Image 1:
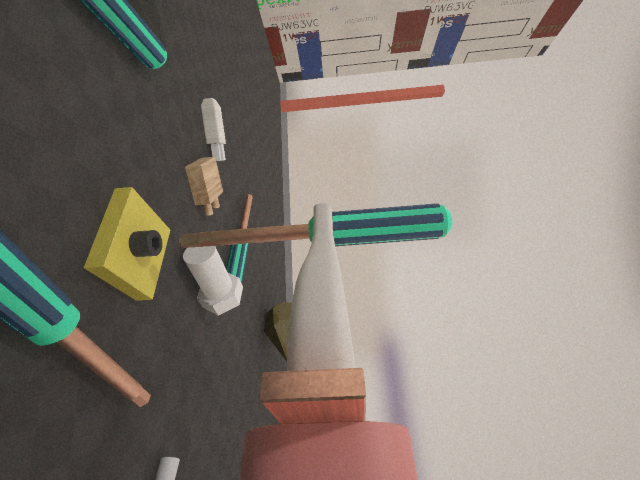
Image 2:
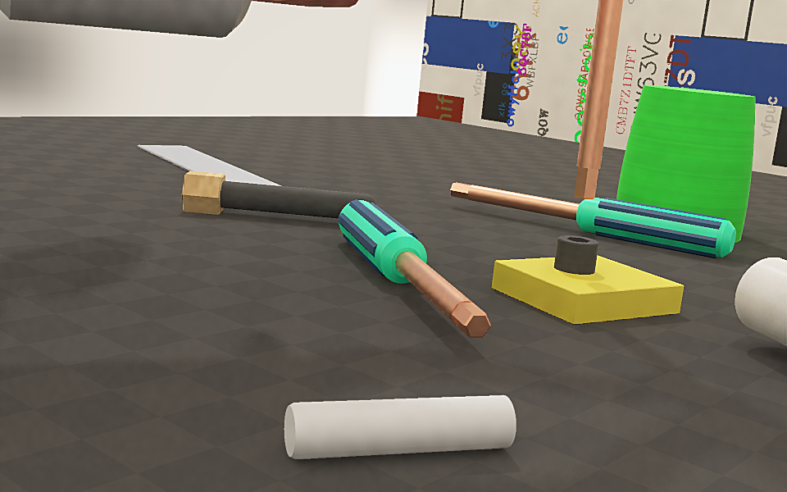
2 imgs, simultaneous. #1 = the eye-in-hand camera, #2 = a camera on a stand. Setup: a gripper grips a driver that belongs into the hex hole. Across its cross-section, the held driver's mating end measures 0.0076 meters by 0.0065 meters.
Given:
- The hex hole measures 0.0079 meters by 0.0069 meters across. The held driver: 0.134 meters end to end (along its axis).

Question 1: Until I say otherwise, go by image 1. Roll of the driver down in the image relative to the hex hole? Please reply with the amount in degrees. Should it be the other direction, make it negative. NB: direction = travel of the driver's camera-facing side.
14
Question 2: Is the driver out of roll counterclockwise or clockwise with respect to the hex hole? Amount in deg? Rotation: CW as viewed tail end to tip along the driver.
14° counterclockwise
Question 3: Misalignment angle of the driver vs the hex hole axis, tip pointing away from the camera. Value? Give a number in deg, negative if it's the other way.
0
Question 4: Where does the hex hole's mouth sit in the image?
[155, 242]
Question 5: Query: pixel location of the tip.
[182, 241]
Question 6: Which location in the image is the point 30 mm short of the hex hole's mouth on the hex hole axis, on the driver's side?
[212, 238]
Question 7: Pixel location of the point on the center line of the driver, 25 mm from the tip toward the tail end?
[229, 237]
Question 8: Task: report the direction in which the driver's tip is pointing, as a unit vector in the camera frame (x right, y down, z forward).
[-0.99, 0.07, 0.07]
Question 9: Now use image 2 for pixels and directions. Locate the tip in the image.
[584, 197]
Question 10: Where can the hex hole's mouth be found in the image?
[578, 239]
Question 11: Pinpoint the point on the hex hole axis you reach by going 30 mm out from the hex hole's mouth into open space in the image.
[591, 148]
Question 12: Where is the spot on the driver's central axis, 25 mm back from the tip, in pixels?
[594, 120]
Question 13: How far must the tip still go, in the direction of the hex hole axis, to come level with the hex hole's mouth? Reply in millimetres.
14.1 mm
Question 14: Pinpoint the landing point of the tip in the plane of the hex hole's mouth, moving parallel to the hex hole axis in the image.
[578, 239]
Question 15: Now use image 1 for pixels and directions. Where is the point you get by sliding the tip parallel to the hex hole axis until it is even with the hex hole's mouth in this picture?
[155, 242]
